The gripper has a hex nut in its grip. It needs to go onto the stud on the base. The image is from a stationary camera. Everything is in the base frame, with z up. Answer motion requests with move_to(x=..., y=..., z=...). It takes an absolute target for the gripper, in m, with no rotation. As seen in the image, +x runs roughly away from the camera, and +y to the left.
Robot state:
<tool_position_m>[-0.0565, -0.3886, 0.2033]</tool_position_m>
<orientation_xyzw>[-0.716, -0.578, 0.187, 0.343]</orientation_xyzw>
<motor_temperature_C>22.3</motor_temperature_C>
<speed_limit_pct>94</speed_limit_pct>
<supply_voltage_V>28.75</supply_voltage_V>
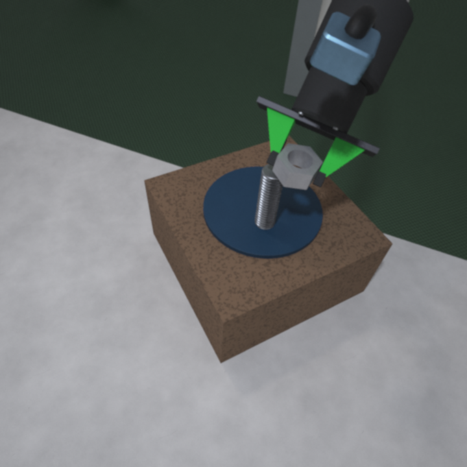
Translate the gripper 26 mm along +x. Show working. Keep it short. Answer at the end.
Now at [-0.0565, -0.3886, 0.2033]
Move by [0.0260, 0.0000, 0.0000]
x: -0.0565 + 0.0260 = -0.0305
y: -0.3886 + 0.0000 = -0.3886
z: 0.2033 + 0.0000 = 0.2033
Answer: move_to(x=-0.0305, y=-0.3886, z=0.2033)
